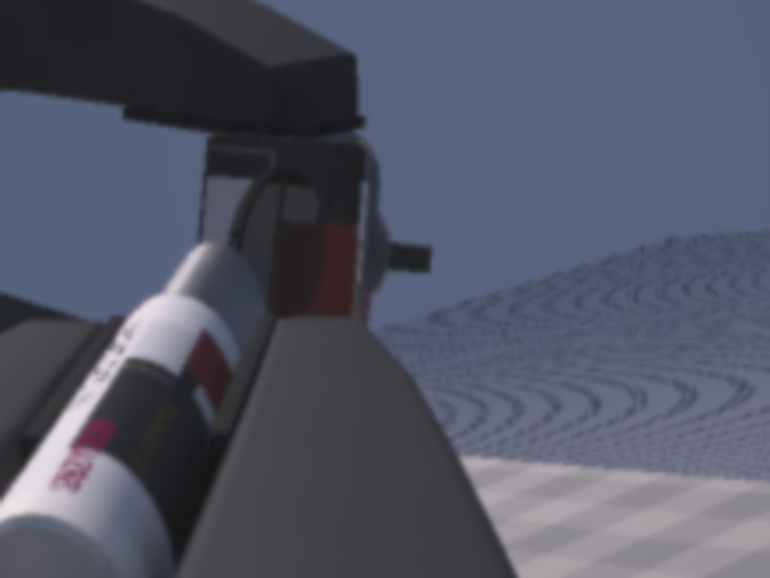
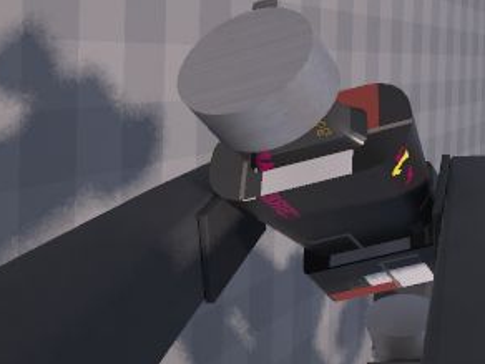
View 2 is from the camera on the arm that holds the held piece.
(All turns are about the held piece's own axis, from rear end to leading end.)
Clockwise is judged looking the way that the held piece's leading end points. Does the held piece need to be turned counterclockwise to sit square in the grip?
no
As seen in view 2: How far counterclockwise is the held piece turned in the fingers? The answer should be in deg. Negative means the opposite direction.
5
